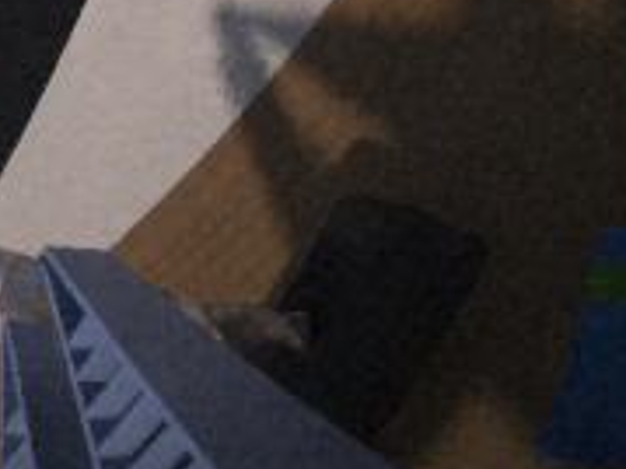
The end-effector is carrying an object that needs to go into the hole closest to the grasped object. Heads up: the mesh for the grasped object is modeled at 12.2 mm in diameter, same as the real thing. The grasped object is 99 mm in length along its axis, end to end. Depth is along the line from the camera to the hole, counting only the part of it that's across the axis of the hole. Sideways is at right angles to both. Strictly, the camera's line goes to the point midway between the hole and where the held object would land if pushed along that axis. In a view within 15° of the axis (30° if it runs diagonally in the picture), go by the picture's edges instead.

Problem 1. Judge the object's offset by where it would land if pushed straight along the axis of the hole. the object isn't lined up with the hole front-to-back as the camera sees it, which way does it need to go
back, away from the camera
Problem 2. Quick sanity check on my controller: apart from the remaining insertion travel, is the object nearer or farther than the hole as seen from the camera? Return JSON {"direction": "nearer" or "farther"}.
{"direction": "nearer"}
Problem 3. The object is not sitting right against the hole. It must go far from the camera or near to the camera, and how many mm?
Far from the camera, by 4 mm.
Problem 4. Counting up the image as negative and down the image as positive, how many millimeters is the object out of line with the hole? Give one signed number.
+3 mm
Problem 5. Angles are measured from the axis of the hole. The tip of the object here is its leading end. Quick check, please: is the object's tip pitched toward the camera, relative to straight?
No
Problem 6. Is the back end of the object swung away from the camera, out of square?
No
